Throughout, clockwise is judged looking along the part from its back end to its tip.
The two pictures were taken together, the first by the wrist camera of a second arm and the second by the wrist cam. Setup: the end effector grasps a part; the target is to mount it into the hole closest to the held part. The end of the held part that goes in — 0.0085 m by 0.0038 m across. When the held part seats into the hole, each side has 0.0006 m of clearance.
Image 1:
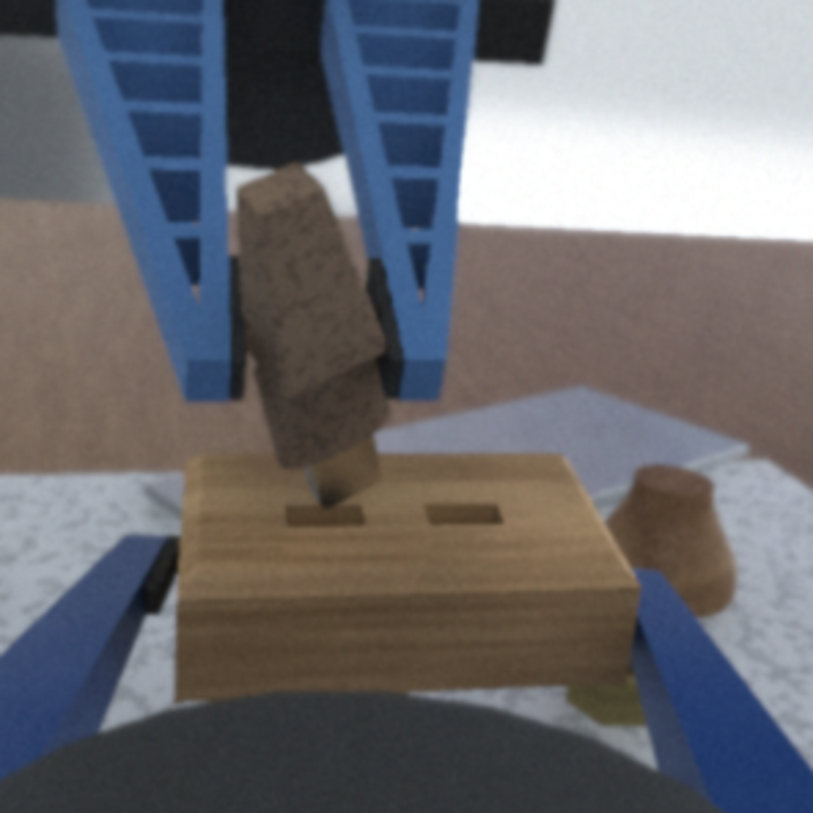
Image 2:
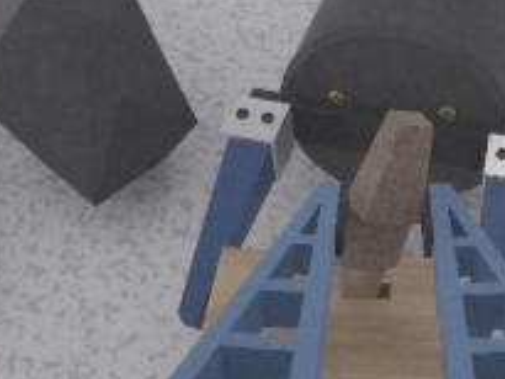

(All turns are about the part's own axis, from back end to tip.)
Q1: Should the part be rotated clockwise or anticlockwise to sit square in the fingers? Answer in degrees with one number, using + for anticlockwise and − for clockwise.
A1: -22
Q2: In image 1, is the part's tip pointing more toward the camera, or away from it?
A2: Away
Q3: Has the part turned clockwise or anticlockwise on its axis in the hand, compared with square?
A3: Anticlockwise
